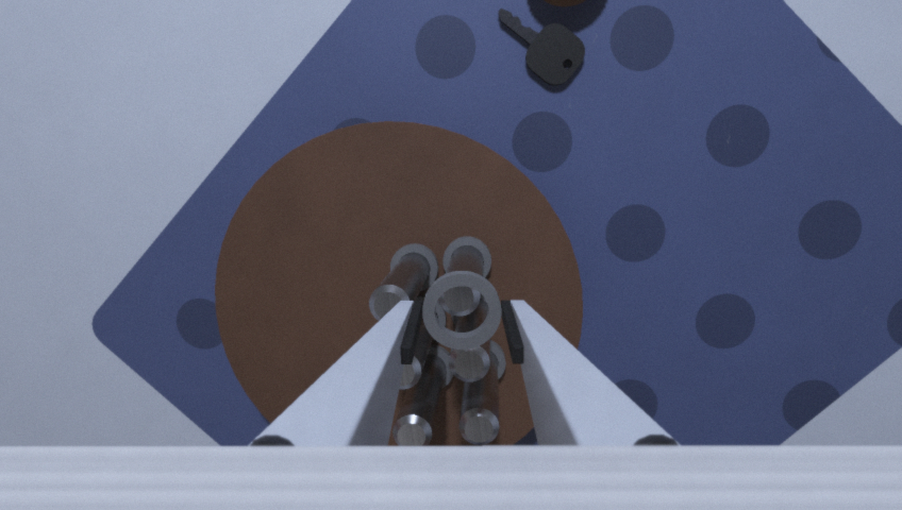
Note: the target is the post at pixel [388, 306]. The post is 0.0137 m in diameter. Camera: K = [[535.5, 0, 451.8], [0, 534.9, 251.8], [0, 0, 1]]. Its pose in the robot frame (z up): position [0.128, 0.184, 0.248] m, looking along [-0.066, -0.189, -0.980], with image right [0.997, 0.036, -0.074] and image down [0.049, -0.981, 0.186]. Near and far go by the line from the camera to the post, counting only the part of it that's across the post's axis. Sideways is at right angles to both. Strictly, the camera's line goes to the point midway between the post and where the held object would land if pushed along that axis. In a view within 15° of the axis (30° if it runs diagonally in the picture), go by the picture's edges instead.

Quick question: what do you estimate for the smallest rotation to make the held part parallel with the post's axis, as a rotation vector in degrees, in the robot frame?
[-1, -3, 0]
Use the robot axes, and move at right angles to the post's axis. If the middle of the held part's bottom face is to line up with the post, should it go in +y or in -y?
-y
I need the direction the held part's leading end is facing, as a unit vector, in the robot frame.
[-0.06, 0.01, -1.00]
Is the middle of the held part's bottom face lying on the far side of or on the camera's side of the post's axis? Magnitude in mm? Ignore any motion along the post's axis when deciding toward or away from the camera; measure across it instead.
Camera's side, 18.2 mm
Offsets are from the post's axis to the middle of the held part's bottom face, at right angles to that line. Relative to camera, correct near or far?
Far
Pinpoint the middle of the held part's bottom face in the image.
(461, 307)
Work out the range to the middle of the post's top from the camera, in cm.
17.7 cm
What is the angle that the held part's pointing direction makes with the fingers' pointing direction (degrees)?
0°
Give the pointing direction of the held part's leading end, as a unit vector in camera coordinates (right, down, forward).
[0.02, -0.20, 0.98]
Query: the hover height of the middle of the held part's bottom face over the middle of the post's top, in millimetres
28.0 mm
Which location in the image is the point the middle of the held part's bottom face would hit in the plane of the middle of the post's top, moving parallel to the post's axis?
(466, 282)
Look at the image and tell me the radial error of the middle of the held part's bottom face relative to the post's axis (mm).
26.9 mm
